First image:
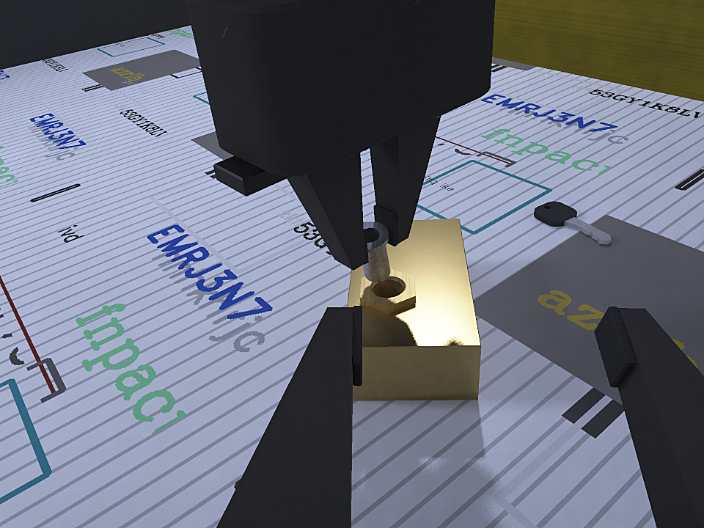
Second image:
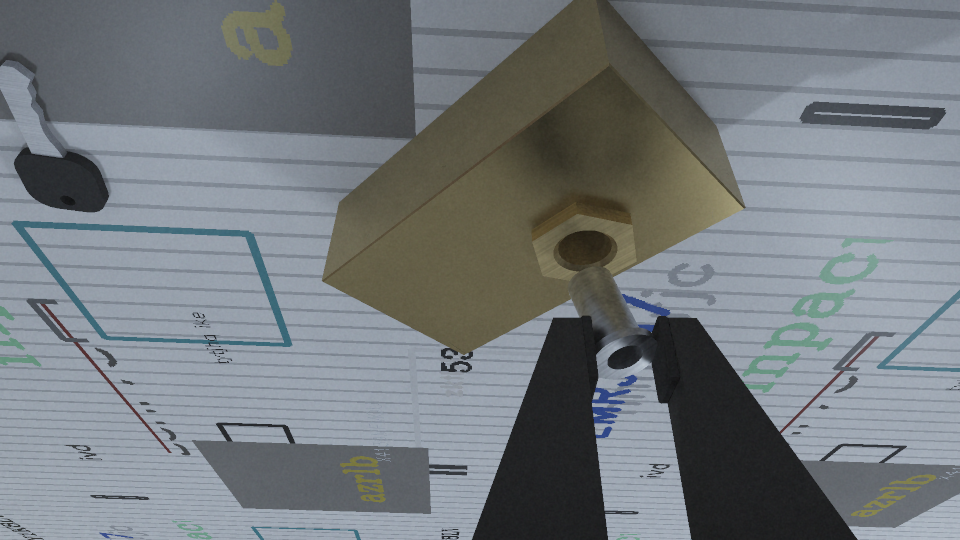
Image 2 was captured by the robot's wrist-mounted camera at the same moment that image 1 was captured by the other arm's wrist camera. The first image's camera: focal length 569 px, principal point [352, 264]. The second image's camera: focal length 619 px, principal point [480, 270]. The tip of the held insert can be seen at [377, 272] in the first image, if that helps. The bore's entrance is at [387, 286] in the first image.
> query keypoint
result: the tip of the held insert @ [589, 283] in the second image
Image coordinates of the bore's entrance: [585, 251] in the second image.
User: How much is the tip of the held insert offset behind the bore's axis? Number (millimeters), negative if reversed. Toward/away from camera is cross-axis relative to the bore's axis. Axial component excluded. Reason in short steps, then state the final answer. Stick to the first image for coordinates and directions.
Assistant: The first image: tip at [377, 272], bore at [387, 286]
The second image: tip at [589, 283], bore at [585, 251]
Let g be the gap along the axis, d the offset away from the first image's camera, and s the offset to the right in the first image
s ≈ -4.0 mm
In the first image it looks 6.4 mm out along the axis: 0.79 g + 0.61 d + 0.01 s = 6.4
In the second image it looks 0.2 mm across the axis (right is positive): -0.8 d - 0.6 s = 0.2
Solving: g = 6.0 mm, d = 2.7 mm
So: 2.7
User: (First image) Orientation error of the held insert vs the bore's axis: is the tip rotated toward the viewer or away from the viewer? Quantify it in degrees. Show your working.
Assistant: If it were straight, the held insert would be seen about 54° from end-on
It's seen about 41° from end-on
Its tail end leans 54 - 41 = 13° toward the viewer, so its tip points away from the viewer
So: 13 degrees away
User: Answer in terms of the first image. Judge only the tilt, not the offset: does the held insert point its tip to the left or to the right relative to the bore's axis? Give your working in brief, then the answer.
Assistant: Tip at [377, 272]
20 mm back along its center line: [370, 240]
If it were straight, that would be at [374, 232]
The difference has a component of 4.3 px to the left
At about 2.48 px/mm, that's 4.3 / 2.48 = 1.7 mm
Its tail end leans asin(1.7 / 20) = 5° that way, so its tip points to the right
So: right
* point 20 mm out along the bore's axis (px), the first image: [385, 247]
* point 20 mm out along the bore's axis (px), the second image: [593, 320]
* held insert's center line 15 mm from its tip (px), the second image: [611, 329]
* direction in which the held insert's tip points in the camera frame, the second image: [-0.21, -0.68, 0.70]
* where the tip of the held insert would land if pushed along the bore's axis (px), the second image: [587, 264]
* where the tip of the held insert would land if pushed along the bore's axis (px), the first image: [378, 283]
